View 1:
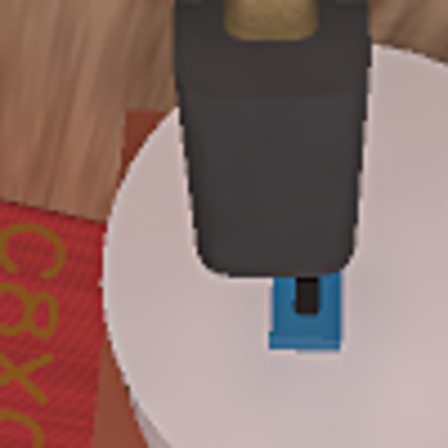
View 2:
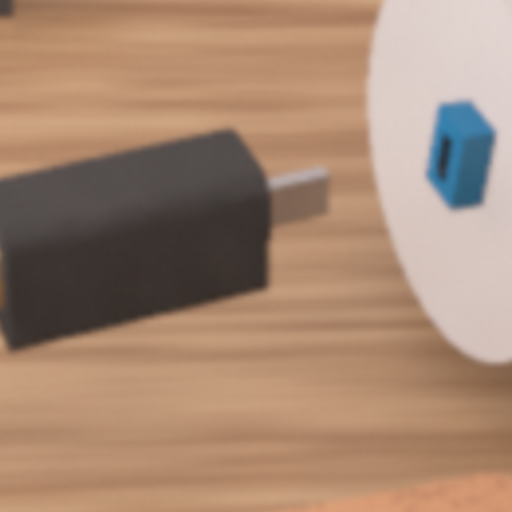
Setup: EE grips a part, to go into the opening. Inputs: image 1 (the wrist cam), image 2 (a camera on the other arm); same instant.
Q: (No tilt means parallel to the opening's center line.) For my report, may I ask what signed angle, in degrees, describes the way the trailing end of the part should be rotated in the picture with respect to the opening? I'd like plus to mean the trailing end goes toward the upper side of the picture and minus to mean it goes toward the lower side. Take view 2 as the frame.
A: +4°
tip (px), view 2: (326, 190)
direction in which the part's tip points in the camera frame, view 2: [0.95, -0.17, 0.27]
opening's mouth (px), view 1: (307, 283)
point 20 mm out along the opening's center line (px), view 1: (312, 210)
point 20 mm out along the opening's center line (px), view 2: (282, 182)
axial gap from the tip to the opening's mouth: 16.0 mm

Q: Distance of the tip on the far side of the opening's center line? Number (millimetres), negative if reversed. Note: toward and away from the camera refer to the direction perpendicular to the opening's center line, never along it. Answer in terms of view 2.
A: -2.5

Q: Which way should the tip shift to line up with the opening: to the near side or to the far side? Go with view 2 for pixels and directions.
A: far side

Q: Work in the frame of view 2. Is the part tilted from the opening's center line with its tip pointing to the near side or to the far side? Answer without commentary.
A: near side

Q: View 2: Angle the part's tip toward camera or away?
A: away
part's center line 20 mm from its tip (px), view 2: (155, 230)
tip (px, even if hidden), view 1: (276, 228)
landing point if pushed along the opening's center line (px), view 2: (456, 170)
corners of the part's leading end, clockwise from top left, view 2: (323, 165), (330, 174), (328, 215), (322, 206)
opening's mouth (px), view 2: (444, 157)
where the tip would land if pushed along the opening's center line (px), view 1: (276, 285)

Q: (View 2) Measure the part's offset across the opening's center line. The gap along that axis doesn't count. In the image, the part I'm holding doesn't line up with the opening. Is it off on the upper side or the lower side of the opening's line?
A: lower

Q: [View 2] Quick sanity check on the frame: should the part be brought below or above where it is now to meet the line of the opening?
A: Above
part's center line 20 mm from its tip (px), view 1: (274, 118)

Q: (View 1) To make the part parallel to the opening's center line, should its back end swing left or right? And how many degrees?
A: 1 deg right

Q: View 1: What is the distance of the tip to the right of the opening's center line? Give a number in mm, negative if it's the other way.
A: -2.9
